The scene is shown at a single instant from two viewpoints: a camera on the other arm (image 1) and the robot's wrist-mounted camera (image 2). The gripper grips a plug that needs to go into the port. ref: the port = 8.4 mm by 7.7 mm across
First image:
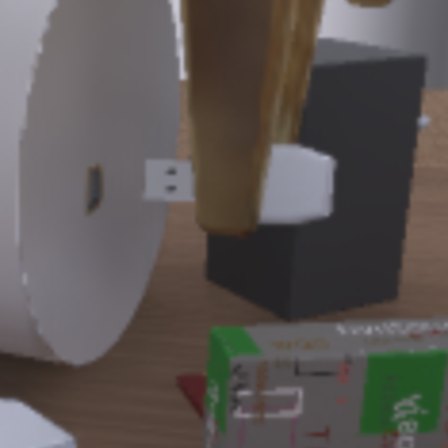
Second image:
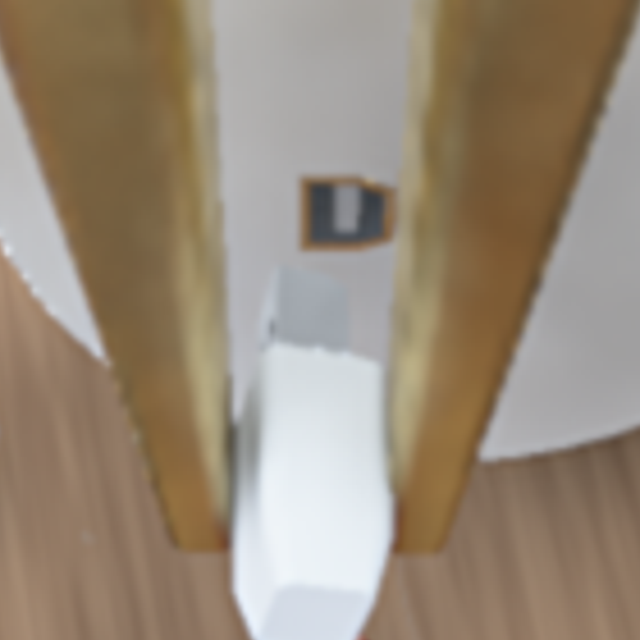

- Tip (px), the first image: [149, 179]
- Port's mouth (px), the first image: [94, 188]
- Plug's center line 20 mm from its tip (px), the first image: [246, 183]
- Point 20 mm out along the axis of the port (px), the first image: [184, 198]
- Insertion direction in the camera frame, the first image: [-0.90, -0.16, 0.40]
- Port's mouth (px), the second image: [347, 215]
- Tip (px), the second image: [303, 299]
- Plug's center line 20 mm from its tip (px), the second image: [308, 473]
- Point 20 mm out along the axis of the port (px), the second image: [347, 384]
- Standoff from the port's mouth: 13.9 mm
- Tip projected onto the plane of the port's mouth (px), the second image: [304, 180]
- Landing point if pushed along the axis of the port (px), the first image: [86, 172]
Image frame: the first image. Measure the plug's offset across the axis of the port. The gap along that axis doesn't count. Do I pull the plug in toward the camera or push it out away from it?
Push it out away from the camera, 5.4 mm.
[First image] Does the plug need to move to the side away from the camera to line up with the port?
Yes
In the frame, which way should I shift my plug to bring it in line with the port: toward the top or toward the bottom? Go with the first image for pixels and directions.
bottom
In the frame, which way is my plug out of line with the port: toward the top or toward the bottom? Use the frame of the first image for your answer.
top
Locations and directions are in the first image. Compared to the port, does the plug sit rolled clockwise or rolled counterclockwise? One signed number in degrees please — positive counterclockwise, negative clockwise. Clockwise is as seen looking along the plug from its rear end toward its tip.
-14
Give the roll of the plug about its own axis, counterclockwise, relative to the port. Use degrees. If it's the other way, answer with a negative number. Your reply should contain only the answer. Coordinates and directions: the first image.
-14
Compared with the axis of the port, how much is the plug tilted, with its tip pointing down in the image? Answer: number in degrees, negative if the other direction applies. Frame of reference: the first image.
4
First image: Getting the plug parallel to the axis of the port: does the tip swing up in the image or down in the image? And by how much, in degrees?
4° up
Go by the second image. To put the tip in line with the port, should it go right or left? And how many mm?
4.3 mm right
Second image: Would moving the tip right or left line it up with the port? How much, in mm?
4.3 mm right
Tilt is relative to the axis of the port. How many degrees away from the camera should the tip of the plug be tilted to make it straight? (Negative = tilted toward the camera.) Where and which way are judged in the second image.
-3°
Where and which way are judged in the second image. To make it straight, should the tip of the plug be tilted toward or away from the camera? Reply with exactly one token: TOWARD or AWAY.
TOWARD
